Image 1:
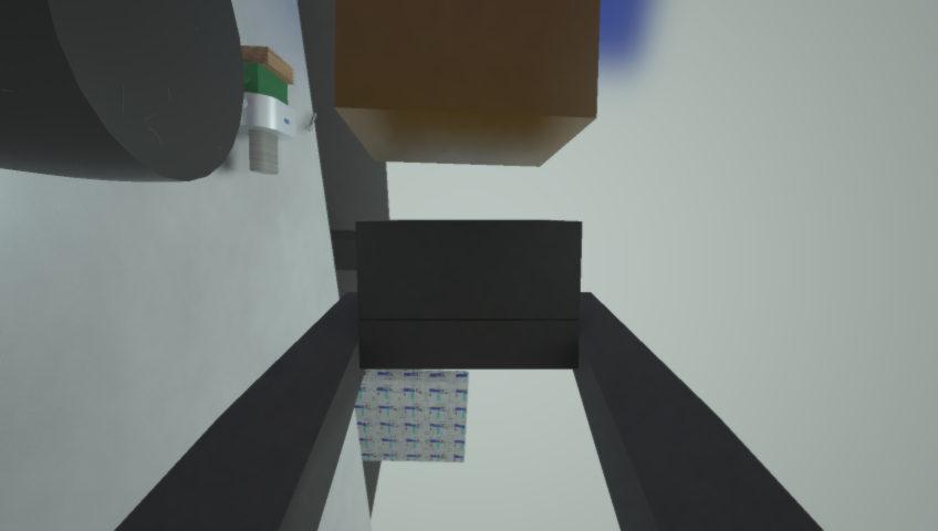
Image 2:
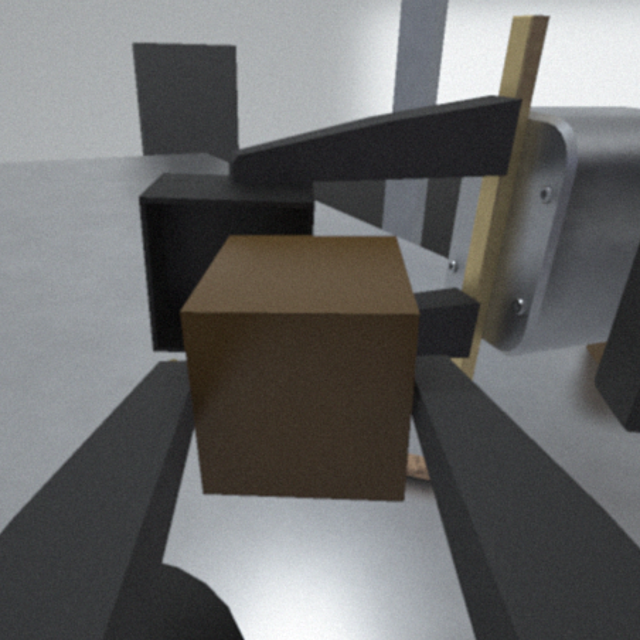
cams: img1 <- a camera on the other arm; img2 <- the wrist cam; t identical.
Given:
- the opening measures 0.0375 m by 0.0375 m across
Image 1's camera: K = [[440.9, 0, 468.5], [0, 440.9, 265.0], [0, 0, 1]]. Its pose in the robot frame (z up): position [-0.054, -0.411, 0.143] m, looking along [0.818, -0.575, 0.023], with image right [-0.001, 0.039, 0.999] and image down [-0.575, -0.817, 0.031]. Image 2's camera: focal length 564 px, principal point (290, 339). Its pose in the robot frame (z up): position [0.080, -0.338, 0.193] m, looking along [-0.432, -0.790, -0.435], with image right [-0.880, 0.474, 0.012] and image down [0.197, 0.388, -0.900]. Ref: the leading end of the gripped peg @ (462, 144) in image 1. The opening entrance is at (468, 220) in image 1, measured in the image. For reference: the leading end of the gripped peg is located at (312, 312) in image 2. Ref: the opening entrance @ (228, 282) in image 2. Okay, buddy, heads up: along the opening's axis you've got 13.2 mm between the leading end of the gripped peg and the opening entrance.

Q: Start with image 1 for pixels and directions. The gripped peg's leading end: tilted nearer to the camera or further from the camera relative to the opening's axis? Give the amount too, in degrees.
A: Nearer, 4°

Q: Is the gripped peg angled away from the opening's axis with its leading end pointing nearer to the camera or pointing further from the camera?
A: Nearer

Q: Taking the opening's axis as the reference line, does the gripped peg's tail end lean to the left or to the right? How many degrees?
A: Right, 1°

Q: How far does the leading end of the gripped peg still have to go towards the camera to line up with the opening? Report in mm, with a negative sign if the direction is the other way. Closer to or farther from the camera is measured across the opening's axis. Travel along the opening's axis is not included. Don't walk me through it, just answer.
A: -20

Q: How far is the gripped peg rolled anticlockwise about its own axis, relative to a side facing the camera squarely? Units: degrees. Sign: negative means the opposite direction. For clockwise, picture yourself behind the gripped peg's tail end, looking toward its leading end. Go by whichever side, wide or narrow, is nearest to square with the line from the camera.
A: 2

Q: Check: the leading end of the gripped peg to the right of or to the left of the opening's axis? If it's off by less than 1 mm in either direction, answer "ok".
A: Left

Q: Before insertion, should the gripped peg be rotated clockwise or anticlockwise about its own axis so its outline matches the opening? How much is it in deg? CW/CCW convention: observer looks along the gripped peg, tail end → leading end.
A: Clockwise, 3°
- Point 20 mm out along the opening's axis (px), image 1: (468, 127)
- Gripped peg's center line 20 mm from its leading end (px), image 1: (464, 26)
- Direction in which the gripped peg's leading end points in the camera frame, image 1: [-0.02, 1.00, 0.03]
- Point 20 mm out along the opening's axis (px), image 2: (218, 317)
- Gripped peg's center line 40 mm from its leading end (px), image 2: (300, 411)
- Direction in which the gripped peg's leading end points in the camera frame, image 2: [0.09, -0.44, 0.89]
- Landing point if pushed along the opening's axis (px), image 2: (311, 289)
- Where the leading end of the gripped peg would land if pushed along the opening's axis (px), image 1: (462, 221)
